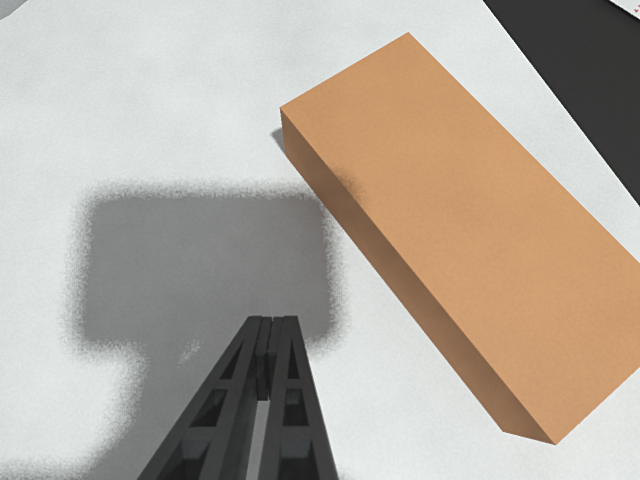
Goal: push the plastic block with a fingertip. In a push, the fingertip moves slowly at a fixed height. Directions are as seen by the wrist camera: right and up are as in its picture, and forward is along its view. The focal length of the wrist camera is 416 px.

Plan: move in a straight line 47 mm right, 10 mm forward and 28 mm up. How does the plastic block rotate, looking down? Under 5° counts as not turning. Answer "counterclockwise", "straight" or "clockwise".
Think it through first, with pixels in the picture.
The push goes from (273, 338) to (448, 226).
In the picture, it goes mostly right.
The center of mass is at (453, 222).
The push's line passes through the center of mass.
Pushing right, through the center of mass, slides it with almost no turn.
Answer: straight
